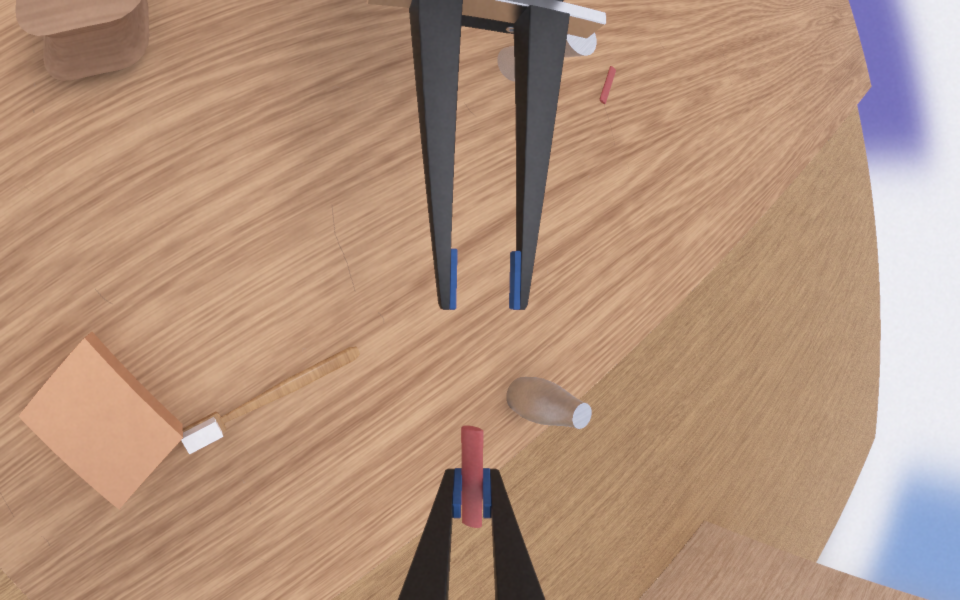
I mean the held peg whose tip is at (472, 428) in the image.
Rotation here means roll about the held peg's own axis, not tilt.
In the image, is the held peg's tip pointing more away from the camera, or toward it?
Toward

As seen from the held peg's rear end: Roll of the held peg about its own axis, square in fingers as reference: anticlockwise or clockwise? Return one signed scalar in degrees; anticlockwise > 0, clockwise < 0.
+24.9
